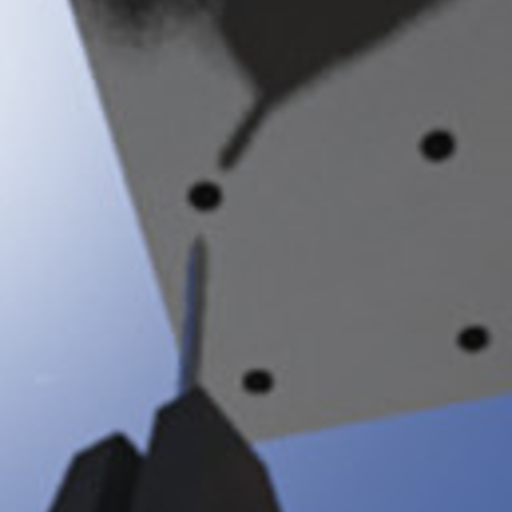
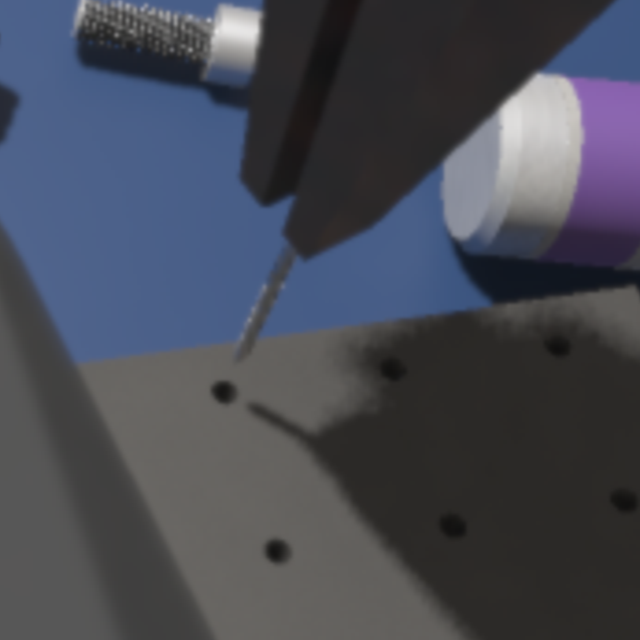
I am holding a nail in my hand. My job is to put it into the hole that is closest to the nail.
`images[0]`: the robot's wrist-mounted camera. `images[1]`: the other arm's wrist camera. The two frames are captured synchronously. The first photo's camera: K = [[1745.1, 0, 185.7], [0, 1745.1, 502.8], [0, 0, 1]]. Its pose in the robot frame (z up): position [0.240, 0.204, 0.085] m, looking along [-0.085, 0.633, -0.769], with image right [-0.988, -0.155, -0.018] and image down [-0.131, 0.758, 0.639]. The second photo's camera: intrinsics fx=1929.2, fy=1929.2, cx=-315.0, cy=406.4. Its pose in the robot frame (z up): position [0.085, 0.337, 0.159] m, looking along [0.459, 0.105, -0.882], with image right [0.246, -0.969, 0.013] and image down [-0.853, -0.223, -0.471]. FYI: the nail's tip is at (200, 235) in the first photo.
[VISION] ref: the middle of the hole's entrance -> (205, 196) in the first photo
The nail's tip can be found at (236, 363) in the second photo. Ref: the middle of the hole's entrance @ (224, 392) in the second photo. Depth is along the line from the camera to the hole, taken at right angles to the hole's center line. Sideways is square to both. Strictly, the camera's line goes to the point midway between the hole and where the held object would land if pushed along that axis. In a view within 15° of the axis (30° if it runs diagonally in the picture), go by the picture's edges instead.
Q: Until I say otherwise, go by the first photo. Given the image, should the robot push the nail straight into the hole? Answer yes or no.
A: Yes. It's lined up and straight, so guide it straight in.
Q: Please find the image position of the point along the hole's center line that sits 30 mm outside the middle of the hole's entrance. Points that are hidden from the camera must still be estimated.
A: (201, 365)
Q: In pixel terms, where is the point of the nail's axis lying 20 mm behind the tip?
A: (191, 353)
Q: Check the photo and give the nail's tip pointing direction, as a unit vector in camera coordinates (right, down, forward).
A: [0.05, -0.65, 0.76]
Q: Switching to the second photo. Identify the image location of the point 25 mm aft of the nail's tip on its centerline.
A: (286, 258)
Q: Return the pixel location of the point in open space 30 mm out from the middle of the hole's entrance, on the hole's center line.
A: (287, 276)
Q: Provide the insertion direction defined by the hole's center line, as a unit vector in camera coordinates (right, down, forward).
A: [-0.01, 0.47, 0.88]
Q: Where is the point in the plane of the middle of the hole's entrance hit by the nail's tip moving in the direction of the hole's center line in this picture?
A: (222, 389)
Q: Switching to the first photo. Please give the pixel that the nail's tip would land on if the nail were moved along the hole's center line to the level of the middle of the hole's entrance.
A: (200, 199)
